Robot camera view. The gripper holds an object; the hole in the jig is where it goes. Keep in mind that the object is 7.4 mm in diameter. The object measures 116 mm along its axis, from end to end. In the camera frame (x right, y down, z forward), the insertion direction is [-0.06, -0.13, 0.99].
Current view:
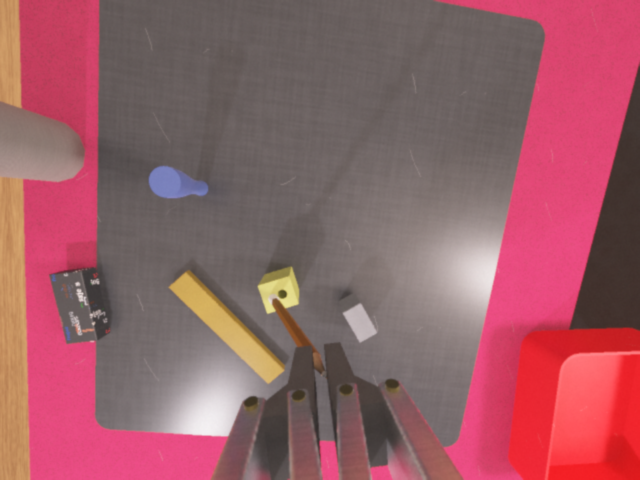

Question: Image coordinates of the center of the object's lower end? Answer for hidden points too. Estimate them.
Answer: x=272, y=297

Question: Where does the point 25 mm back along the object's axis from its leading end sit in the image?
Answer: x=279, y=307

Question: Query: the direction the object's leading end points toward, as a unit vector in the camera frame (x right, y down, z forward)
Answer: [-0.37, -0.08, 0.92]

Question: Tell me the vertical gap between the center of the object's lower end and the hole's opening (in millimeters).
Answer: 1.0

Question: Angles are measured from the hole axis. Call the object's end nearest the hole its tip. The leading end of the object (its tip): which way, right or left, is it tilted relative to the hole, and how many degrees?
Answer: Left, 16.9°

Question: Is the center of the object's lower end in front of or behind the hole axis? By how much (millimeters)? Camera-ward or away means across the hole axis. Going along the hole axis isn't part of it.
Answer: 4.9 mm behind

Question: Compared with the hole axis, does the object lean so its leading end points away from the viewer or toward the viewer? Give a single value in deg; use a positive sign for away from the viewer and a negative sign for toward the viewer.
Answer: 8.0

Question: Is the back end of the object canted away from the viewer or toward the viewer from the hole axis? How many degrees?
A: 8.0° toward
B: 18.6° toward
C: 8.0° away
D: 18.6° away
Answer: A

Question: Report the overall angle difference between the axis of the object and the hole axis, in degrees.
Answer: 18.6

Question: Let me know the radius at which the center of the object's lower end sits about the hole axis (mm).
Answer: 8.6
